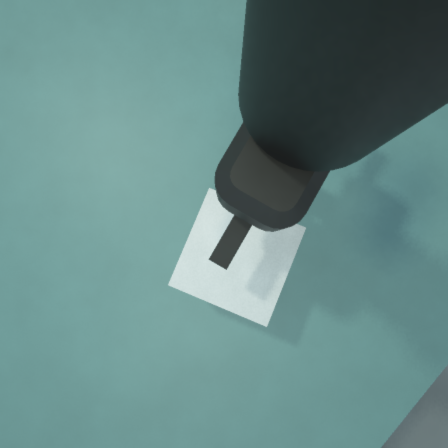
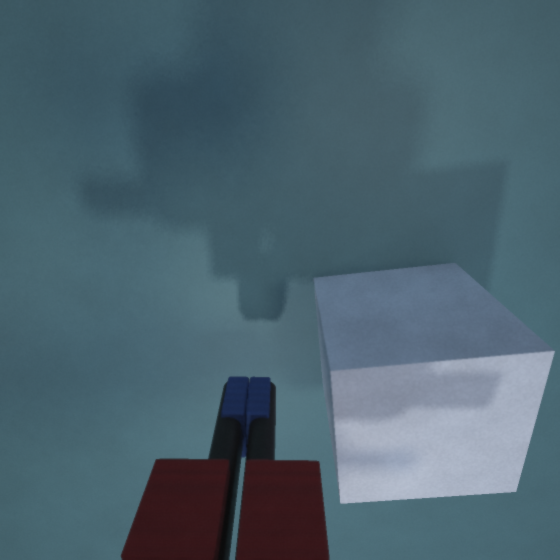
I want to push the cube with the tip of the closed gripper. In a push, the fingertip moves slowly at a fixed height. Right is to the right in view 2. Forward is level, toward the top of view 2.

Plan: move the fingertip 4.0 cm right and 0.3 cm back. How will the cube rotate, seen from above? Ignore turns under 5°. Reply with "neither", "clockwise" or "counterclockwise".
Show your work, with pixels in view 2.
The push goes from (250, 397) to (365, 406).
In view 2, it goes mostly right.
The center of mass is at (402, 372). Projected to the push's height, it's at (408, 383).
The push's line passes below the center of mass.
Pushing right, below the center of mass, turns it counterclockwise.
Answer: counterclockwise

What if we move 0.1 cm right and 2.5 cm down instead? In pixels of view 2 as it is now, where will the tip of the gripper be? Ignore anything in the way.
(258, 352)

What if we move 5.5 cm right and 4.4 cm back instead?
(394, 482)

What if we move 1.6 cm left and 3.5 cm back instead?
(211, 465)

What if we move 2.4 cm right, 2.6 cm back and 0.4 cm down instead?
(315, 440)
